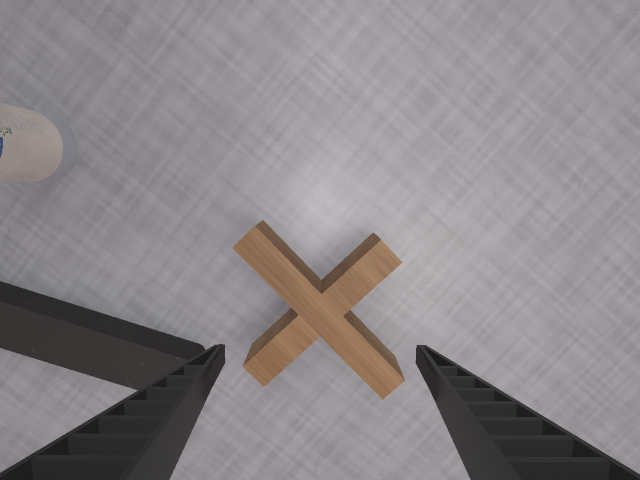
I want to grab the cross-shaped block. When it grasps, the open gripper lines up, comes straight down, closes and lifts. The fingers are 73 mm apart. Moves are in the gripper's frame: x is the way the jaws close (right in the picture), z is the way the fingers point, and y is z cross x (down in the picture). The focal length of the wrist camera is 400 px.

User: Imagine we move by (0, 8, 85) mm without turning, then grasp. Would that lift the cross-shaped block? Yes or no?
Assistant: Yes
